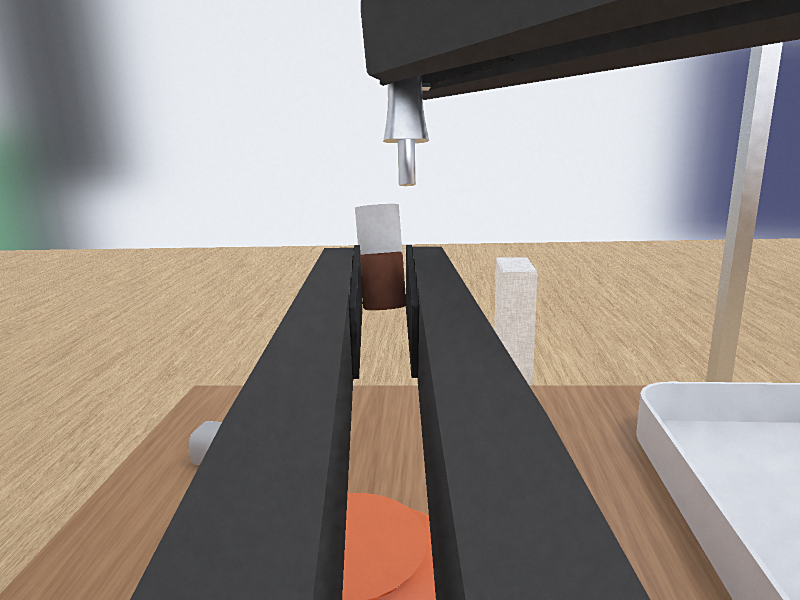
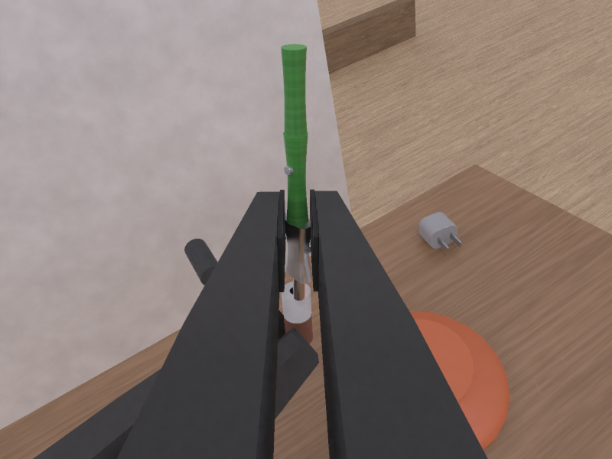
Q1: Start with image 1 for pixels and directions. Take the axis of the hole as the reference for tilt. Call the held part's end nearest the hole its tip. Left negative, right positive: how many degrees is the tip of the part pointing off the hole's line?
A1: -3°
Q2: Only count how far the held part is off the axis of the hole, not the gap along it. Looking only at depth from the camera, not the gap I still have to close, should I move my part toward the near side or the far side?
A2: Toward the far side.
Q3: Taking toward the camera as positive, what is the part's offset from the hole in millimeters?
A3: 3 mm
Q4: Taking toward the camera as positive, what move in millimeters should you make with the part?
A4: -3 mm
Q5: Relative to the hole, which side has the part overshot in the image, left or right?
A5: Right
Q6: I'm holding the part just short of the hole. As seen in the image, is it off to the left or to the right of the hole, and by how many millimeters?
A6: To the right, 7 mm
